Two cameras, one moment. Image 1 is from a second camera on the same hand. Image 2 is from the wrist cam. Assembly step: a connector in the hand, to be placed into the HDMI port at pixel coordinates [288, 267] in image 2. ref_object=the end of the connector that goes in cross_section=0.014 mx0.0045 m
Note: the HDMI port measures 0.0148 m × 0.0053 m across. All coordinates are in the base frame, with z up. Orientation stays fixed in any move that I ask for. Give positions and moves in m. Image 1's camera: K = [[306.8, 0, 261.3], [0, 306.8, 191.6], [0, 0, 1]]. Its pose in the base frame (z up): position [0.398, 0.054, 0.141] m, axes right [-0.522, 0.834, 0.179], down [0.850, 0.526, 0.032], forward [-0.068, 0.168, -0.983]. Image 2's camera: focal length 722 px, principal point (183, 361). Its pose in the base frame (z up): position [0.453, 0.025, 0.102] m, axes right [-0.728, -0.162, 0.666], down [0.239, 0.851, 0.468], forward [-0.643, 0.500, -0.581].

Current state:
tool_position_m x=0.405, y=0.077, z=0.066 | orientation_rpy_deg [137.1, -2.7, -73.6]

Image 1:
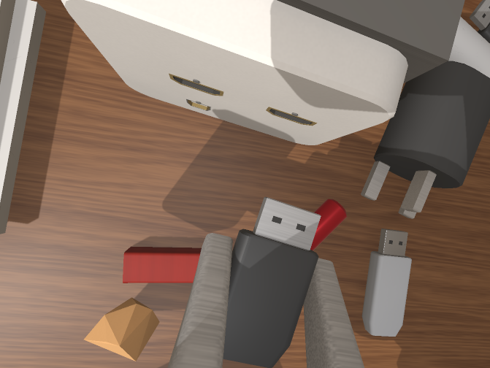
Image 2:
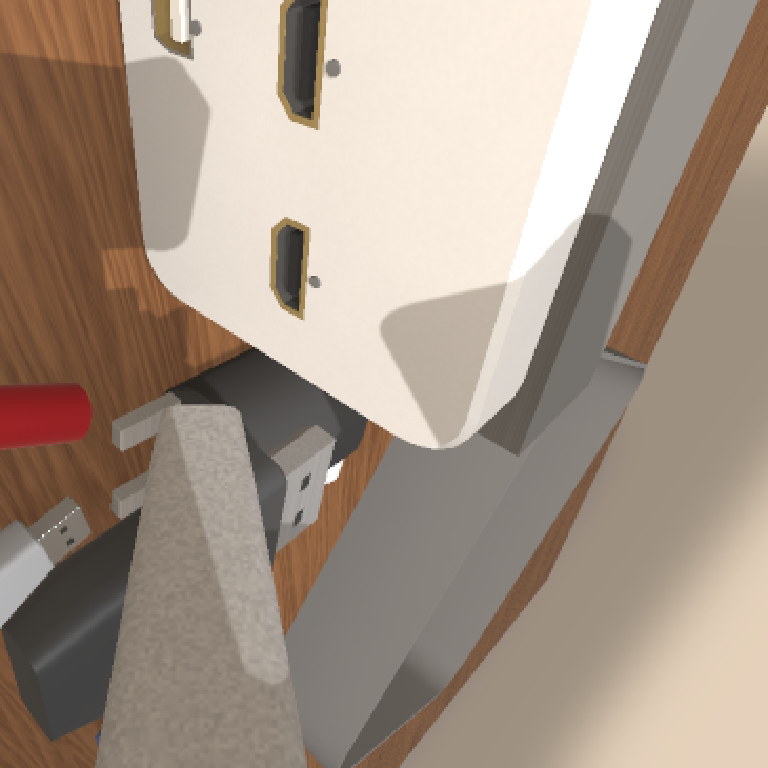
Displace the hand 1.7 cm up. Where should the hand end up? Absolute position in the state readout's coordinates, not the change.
x=0.405, y=0.077, z=0.083
